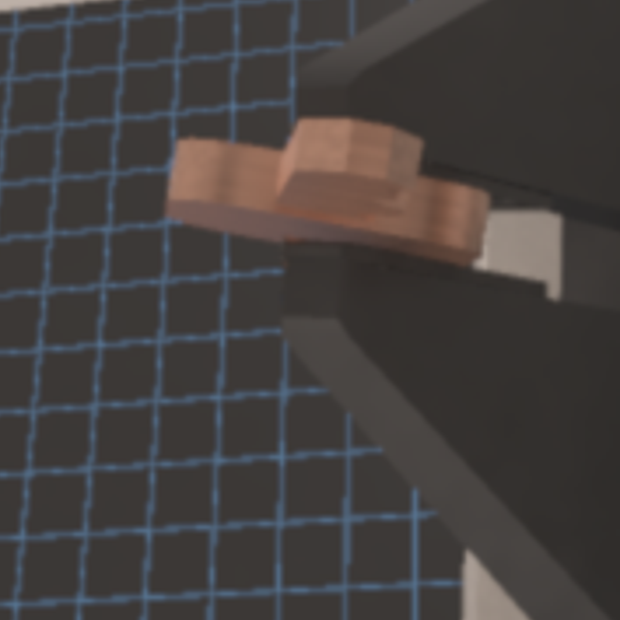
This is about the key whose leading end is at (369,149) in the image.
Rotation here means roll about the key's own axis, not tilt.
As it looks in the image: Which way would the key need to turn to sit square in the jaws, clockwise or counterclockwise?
Counterclockwise
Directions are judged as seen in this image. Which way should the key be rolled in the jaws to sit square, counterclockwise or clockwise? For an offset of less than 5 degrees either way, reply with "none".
Counterclockwise
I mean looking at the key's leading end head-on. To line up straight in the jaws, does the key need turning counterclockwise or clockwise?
Counterclockwise
